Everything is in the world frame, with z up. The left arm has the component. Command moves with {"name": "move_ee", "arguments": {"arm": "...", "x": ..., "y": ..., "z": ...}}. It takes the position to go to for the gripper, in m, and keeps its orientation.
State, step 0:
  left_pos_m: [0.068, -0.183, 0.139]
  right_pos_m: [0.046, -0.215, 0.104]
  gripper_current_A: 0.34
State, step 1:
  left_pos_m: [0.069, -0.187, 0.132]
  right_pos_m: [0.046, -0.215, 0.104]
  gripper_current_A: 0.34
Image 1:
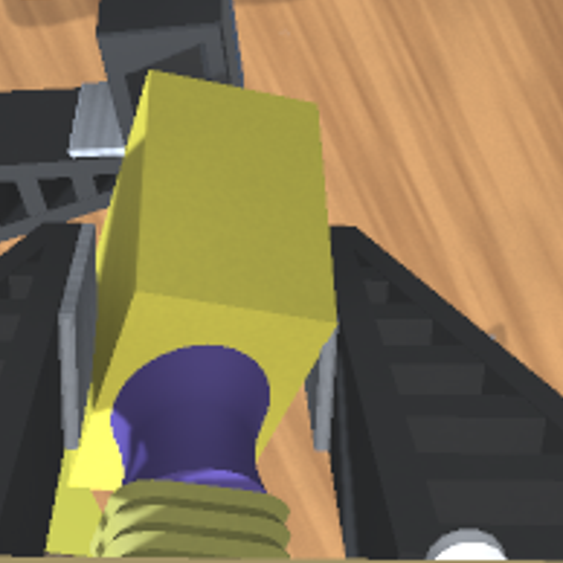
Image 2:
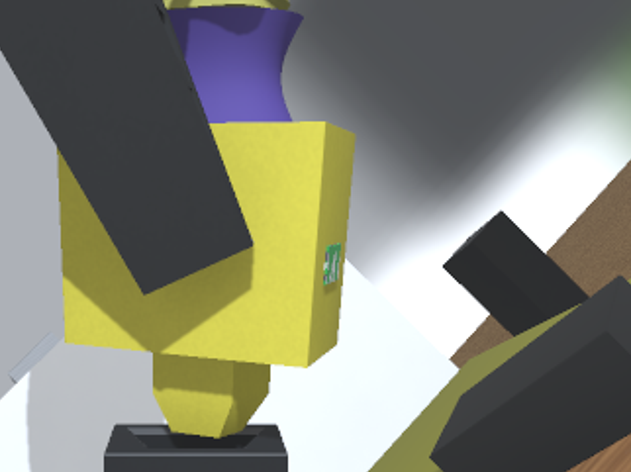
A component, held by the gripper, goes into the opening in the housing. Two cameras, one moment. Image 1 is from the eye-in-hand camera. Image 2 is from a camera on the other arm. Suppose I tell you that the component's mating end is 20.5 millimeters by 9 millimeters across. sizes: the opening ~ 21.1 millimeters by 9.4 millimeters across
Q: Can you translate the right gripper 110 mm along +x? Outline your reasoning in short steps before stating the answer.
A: Now at [0.046, -0.215, 0.104]
Move by [0.110, 0.000, 0.000]
x: 0.046 + 0.110 = 0.156
y: -0.215 + 0.000 = -0.215
z: 0.104 + 0.000 = 0.104
Answer: {"name": "move_ee", "arguments": {"arm": "right", "x": 0.156, "y": -0.215, "z": 0.104}}
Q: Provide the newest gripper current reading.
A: 0.34 A
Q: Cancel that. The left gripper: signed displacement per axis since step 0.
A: [0.001, -0.004, -0.007]
